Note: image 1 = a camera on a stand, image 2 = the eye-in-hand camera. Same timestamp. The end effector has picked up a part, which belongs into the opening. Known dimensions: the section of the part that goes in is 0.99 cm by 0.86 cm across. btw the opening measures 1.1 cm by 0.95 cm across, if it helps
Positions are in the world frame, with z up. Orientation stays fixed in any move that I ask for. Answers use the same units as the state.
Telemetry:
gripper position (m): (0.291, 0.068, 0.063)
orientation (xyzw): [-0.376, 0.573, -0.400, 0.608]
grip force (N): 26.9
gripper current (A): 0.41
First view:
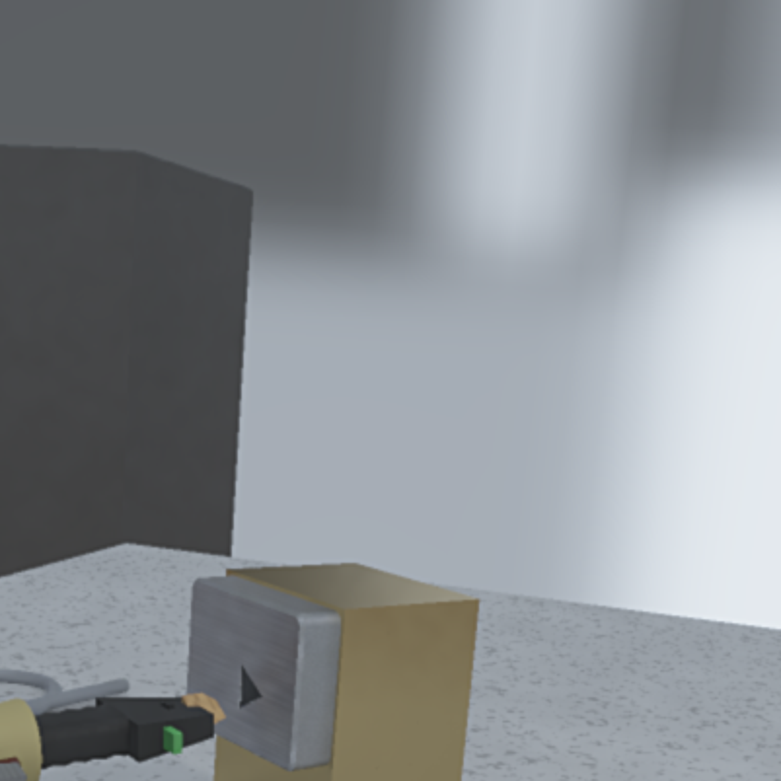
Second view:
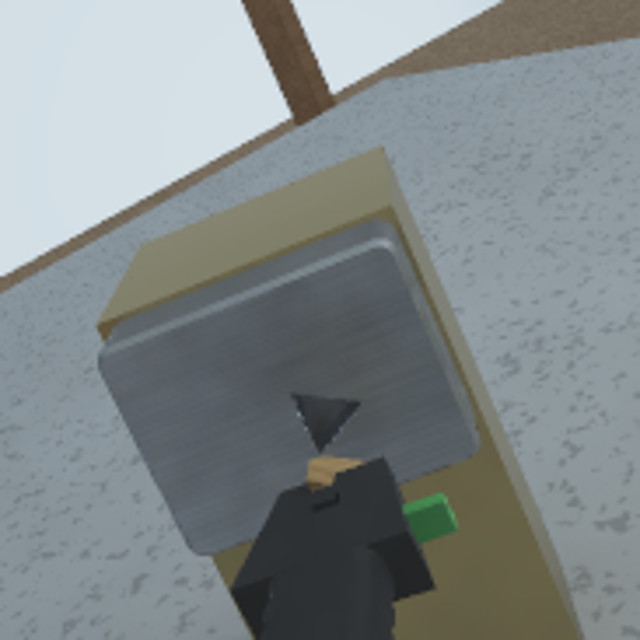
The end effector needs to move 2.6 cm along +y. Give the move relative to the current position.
(0.000, 0.026, 0.000)
